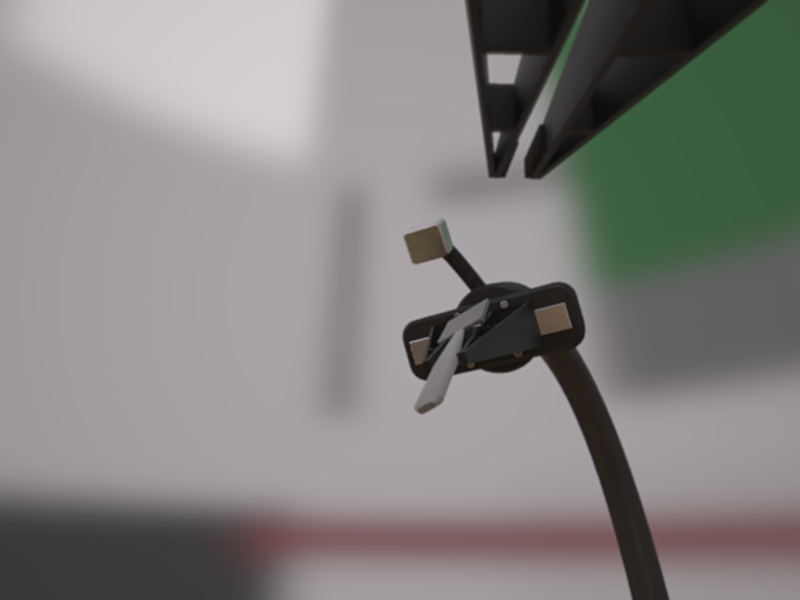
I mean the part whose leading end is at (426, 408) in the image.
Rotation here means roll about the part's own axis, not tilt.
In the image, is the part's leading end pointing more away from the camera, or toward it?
toward

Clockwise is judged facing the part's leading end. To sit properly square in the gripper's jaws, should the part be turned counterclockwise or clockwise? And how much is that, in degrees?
clockwise, 16 degrees
